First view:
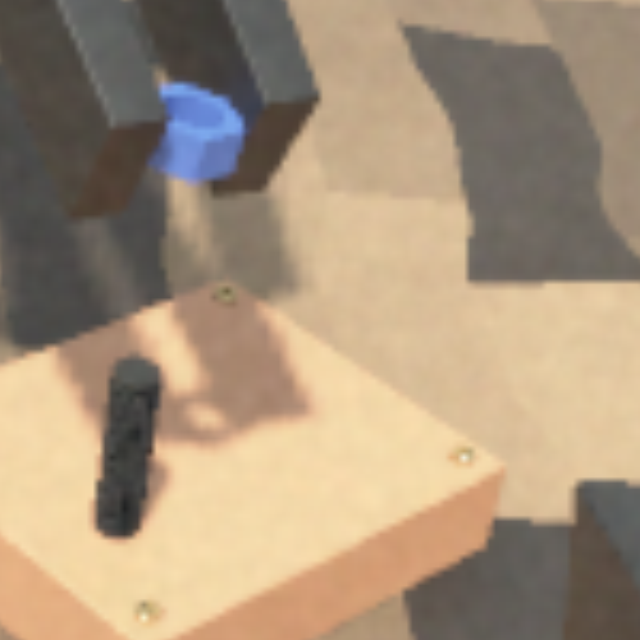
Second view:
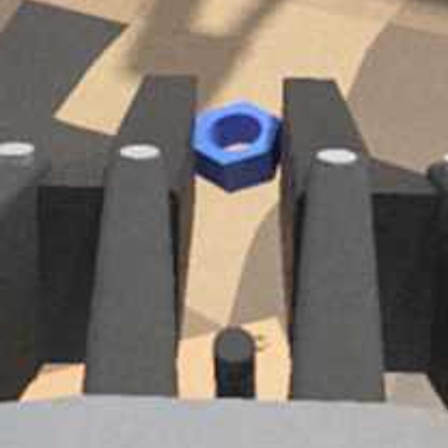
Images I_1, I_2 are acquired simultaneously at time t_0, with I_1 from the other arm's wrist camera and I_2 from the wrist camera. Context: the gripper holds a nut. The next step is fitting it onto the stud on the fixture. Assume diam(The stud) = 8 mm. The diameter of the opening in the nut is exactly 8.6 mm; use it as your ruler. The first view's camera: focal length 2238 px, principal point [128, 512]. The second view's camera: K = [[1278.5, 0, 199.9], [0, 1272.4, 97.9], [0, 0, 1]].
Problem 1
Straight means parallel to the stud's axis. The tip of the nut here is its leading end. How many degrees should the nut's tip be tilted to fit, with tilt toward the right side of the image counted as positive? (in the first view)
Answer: 7°

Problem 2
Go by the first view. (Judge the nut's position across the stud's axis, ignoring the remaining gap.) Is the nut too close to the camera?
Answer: Yes.

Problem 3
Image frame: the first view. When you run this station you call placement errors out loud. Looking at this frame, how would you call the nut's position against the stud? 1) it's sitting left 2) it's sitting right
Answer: 2

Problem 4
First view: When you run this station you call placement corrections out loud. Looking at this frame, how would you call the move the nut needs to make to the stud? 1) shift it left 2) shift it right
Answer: 1
